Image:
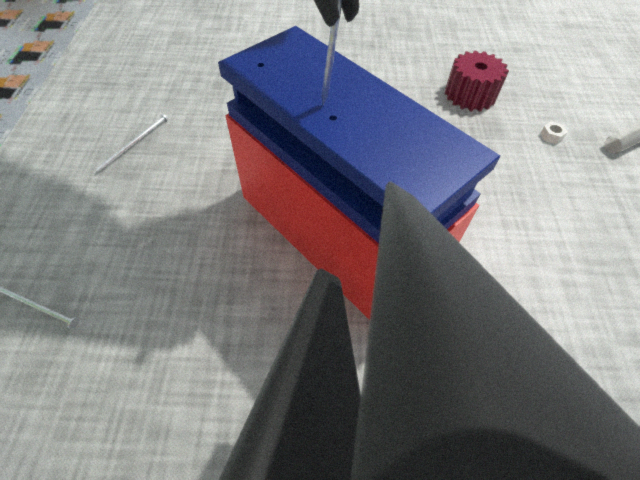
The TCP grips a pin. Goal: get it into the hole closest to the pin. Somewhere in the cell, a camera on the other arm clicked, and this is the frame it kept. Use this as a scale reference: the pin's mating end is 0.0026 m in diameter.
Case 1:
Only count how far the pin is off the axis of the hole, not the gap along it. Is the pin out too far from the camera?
Yes
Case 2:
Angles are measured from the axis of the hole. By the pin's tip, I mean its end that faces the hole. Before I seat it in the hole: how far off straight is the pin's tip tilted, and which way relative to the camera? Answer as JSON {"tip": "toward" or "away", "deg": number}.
{"tip": "toward", "deg": 7}
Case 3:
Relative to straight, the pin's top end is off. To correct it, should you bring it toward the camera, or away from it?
toward
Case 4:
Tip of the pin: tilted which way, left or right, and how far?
6° to the left
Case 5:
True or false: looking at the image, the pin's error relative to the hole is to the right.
False
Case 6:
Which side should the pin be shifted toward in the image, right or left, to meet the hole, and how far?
Right, 3.8 mm
